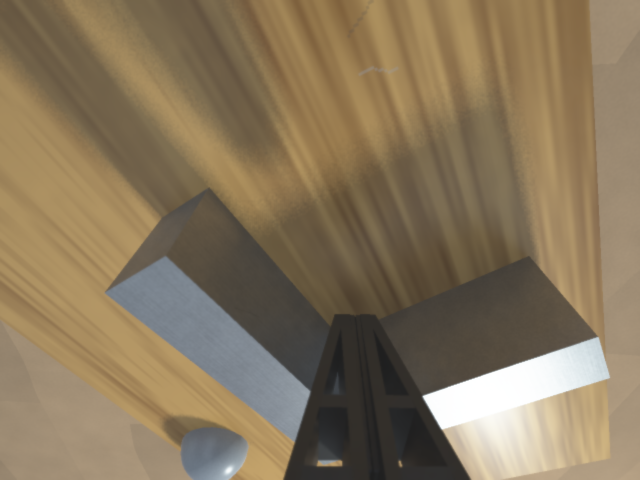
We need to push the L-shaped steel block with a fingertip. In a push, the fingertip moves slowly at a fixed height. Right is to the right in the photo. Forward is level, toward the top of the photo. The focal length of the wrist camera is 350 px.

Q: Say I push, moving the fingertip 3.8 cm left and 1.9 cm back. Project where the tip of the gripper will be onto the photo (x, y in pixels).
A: [222, 378]

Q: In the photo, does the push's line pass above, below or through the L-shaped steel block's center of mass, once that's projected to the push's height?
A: Above it

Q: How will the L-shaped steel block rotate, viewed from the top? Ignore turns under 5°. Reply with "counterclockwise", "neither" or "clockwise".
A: counterclockwise
